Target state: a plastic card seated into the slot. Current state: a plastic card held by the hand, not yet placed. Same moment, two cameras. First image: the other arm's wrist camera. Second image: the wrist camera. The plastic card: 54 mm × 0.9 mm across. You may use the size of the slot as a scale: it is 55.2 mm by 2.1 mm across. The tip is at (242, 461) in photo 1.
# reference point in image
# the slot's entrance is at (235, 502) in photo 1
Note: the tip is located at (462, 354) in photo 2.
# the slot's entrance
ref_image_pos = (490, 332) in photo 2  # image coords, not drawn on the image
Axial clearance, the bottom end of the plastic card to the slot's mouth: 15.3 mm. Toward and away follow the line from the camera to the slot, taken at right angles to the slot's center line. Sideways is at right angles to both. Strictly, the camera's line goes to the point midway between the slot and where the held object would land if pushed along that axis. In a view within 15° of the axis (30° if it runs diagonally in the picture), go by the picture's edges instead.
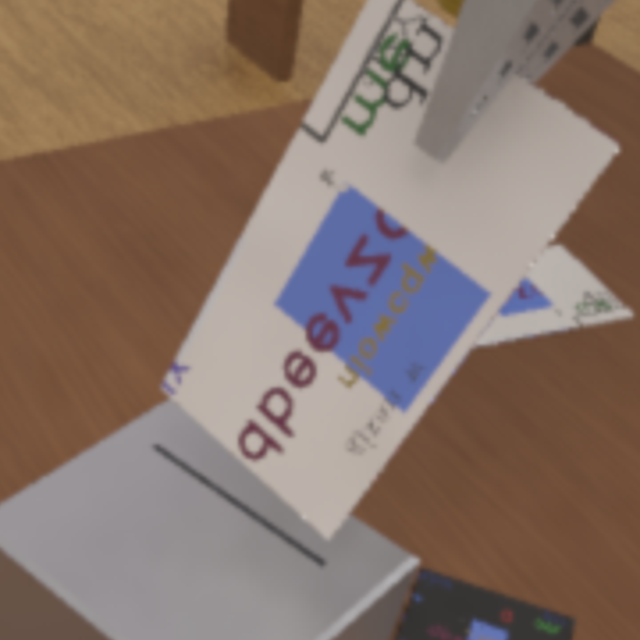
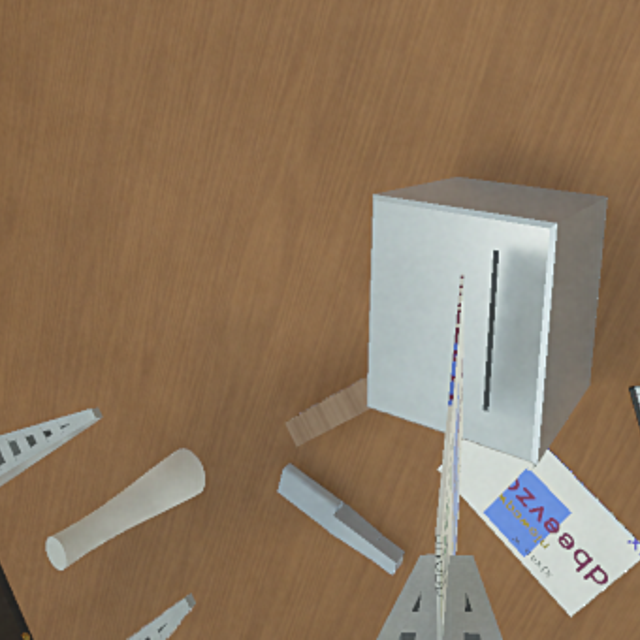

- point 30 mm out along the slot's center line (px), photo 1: (250, 399)
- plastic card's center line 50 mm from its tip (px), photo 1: (373, 254)
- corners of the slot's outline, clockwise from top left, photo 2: (493, 250), (499, 251), (488, 411), (483, 409)
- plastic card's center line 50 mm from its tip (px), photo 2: (452, 485)
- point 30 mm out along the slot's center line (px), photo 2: (444, 369)
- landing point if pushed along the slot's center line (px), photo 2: (484, 336)
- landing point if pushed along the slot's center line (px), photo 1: (235, 511)
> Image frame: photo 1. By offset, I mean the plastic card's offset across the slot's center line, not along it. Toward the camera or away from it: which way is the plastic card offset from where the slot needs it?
Toward
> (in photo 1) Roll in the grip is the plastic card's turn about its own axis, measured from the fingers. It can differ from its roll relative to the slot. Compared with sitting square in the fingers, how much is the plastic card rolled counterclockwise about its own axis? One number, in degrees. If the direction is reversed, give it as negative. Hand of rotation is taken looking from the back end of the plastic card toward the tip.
0.0
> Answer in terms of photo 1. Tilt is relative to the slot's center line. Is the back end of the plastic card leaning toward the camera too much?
No
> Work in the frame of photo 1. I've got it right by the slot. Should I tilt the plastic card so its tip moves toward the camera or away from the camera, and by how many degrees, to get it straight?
Tip away from the camera, 16.7°
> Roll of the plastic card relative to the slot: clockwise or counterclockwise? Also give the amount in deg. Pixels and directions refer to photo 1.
counterclockwise, 0.4°
